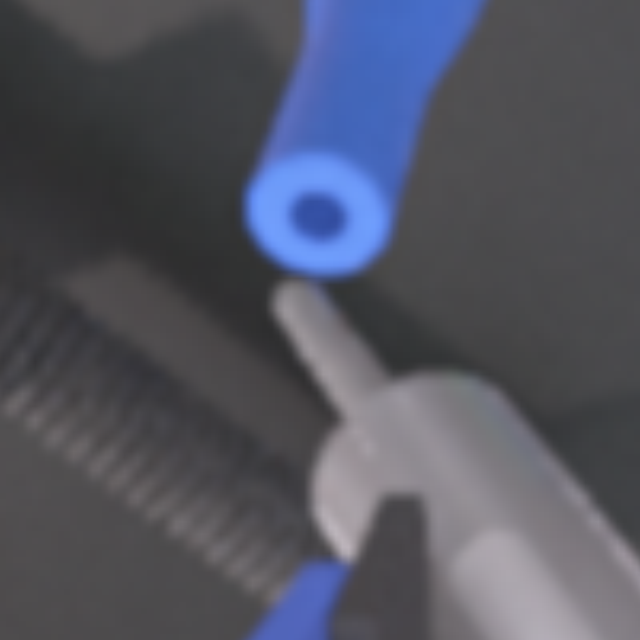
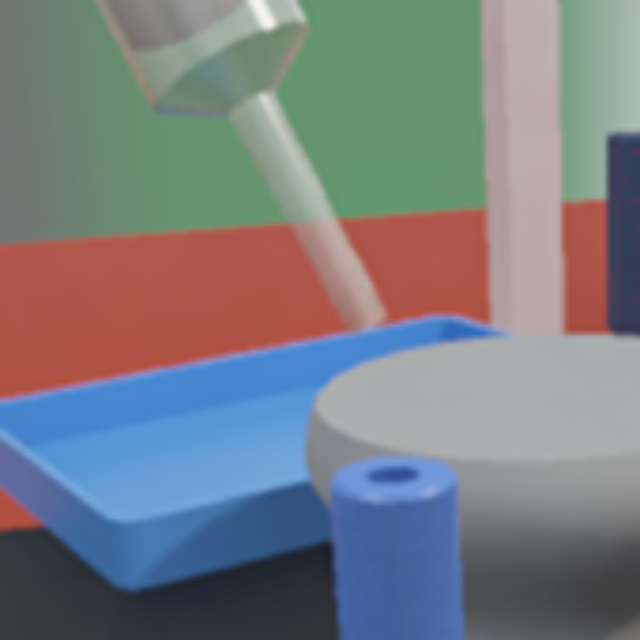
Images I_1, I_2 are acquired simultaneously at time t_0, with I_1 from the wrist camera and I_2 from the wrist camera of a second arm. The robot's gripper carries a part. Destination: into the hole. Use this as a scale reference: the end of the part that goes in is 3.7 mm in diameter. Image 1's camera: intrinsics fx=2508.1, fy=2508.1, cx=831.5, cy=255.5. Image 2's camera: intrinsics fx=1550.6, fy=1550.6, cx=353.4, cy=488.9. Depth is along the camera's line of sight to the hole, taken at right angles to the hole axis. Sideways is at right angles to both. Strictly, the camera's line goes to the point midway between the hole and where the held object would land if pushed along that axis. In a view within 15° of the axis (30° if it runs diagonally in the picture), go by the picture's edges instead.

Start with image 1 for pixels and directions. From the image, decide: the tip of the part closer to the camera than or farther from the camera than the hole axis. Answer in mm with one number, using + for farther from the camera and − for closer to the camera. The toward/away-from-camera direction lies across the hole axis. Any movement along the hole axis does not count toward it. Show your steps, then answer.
Image 1: leading end at (297, 299), hole at (318, 217)
Image 2: leading end at (369, 326), hole at (393, 475)
Let g be the gap along the axis, d the offset away from image 1's camera, and s the offset to the right in image 1
s ≈ 0.4 mm
In image 1 it looks 5.6 mm out along the axis: 0.55 g + 0.84 d = 5.6
In image 2 it looks 11.1 mm out along the axis: 0.95 g + 0.19 d + 0.27 s = 11.1
Solving: g = 11.8 mm, d = -1.0 mm
So: -1.0
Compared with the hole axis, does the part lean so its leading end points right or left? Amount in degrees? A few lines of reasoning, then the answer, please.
Leading end at (297, 299)
30 mm back along its center line: (474, 544)
If it were straight, that would be at (199, 596)
The difference has a component of 245.1 px right
At about 17.96 px/mm, that's 245.1 / 17.96 = 13.6 mm
Its back end leans asin(13.6 / 30) = 27° that way, so its leading end points left
So: 27 degrees left
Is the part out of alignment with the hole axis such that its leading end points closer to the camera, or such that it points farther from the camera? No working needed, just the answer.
farther
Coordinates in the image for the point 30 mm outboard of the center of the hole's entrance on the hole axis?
(230, 478)
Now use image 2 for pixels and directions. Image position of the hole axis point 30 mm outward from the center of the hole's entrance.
(371, 75)
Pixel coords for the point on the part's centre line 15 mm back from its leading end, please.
(273, 148)
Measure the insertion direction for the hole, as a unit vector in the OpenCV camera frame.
[0.06, 0.94, 0.33]
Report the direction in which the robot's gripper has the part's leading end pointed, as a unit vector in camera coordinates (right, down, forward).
[0.47, 0.88, 0.04]
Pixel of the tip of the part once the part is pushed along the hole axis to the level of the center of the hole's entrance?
(378, 477)
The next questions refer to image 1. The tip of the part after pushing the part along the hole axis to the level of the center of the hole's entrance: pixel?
(328, 206)
